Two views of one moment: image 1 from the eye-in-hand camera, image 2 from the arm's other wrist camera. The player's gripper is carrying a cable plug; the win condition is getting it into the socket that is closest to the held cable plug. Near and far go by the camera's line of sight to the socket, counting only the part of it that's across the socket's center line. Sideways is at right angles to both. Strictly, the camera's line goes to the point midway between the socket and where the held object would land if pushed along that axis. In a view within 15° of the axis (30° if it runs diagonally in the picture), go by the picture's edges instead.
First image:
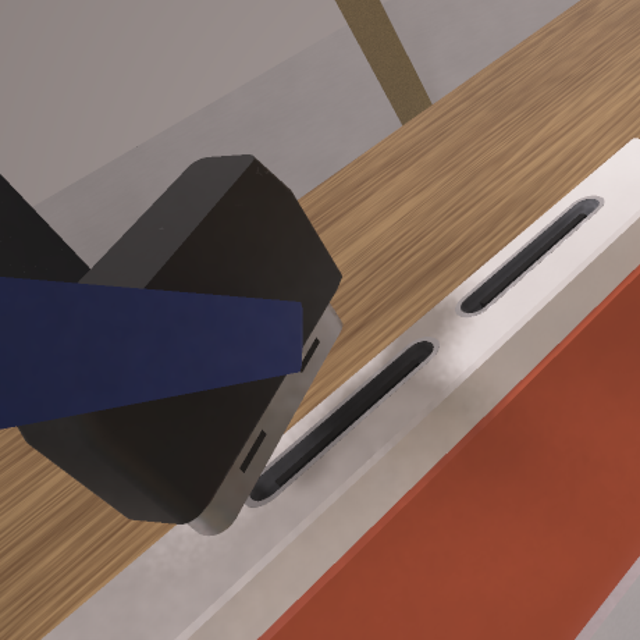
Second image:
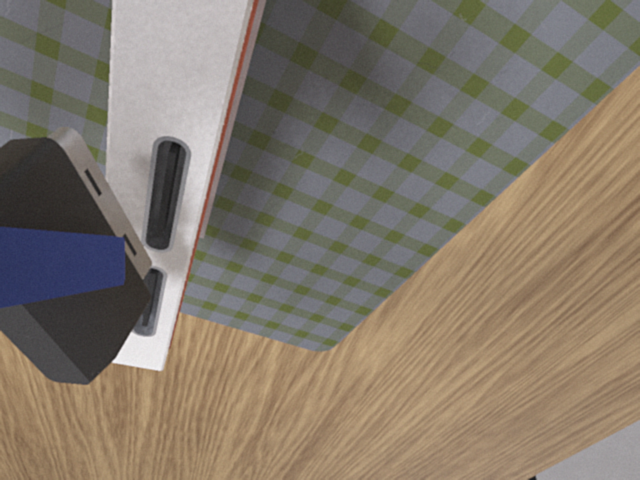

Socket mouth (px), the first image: (347, 415)
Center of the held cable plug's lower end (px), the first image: (278, 414)
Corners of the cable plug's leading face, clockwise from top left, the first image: (317, 320), (348, 320), (227, 537), (189, 533)
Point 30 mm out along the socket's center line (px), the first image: (212, 247)
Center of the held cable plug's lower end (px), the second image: (109, 204)
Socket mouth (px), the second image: (164, 201)
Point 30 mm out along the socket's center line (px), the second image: (121, 321)
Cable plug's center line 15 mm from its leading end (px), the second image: (60, 264)
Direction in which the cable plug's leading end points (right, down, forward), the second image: [0.19, -0.67, 0.72]
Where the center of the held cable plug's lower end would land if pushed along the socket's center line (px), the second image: (128, 165)
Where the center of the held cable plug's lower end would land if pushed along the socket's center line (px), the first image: (329, 473)
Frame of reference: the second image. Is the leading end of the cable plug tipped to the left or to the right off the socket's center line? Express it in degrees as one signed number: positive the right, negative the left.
11
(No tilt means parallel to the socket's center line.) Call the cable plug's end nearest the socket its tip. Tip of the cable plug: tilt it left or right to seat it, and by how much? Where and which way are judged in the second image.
Left by 11°
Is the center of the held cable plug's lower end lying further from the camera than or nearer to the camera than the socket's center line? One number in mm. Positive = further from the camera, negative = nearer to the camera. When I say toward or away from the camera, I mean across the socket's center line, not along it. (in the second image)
-6
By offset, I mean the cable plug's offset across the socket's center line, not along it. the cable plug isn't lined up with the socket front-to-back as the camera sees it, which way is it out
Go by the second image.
forward, toward the camera
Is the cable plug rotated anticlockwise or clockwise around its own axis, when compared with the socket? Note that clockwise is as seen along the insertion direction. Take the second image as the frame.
Anticlockwise
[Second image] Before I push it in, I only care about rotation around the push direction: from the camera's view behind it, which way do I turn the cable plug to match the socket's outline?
Clockwise
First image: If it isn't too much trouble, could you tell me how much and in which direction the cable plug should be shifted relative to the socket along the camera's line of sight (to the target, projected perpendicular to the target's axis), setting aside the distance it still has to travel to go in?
8 mm away from the camera
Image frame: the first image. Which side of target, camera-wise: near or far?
Near.
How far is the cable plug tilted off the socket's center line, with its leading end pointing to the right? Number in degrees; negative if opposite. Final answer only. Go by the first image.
-1
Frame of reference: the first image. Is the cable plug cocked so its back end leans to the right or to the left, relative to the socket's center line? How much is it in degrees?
1° right
